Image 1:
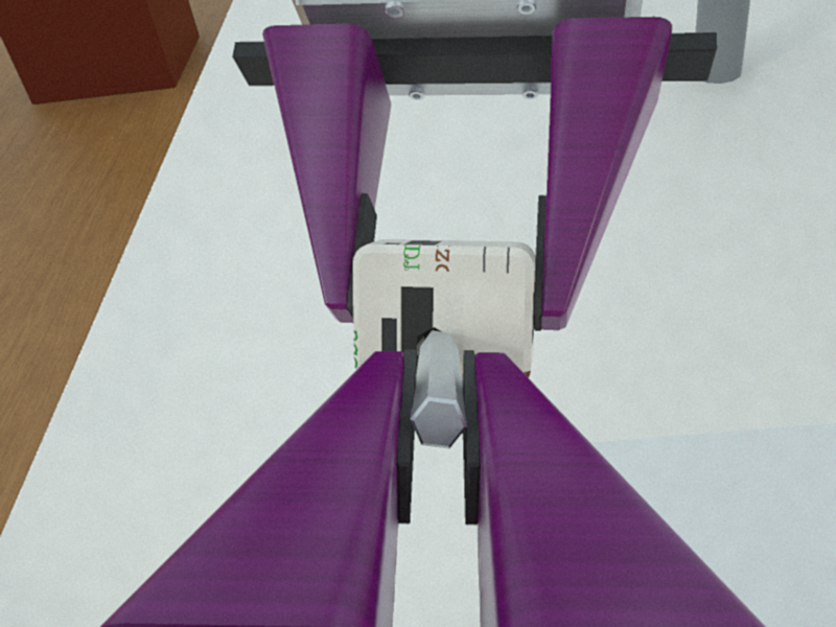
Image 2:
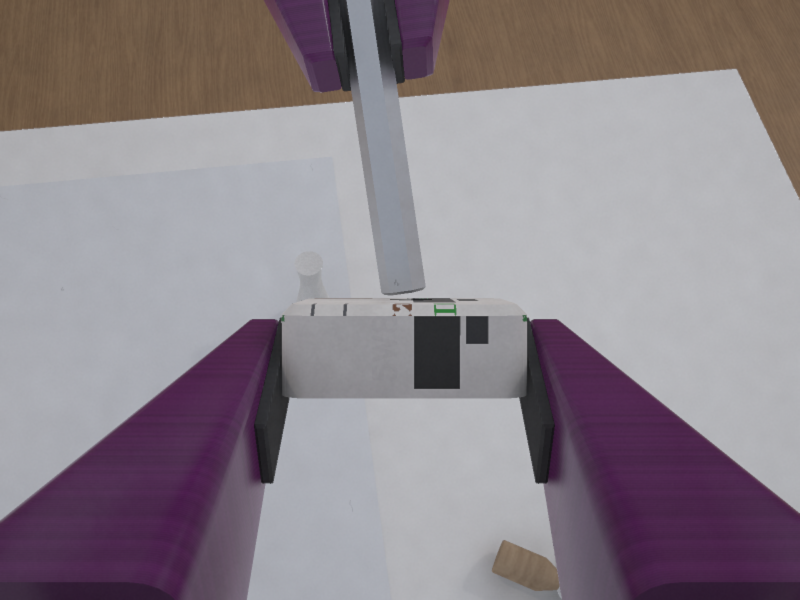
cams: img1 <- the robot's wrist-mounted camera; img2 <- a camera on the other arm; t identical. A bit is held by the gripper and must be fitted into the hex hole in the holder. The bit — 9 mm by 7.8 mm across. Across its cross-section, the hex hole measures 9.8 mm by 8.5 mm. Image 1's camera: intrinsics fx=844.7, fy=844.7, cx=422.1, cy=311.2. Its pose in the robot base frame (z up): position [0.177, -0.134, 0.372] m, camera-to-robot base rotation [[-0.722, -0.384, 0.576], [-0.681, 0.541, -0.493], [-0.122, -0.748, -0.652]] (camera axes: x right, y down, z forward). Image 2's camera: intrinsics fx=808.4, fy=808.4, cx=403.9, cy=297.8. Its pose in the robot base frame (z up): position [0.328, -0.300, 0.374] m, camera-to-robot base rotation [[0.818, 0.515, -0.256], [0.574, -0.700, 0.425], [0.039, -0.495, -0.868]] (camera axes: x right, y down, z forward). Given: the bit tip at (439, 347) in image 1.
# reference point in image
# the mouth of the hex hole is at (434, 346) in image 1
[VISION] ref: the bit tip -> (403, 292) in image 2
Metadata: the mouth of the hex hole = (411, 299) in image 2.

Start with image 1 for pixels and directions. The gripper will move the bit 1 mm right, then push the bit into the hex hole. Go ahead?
Not yet. That move goes the wrong way. Tilt the bit's rear end 8° left and 3° toward the bottom of the picture, pivoting on its tip. Roll it 23° clockwise, as seen from its rear end. Shift the bit 1 mm left. Then slide it straight in.
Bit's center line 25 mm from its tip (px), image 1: (439, 368)
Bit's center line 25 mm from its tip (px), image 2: (385, 167)
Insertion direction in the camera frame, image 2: [0.00, 1.00, 0.04]
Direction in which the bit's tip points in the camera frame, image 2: [0.14, 0.99, 0.08]
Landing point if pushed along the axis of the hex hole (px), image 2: (403, 299)
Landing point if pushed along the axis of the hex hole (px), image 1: (440, 346)
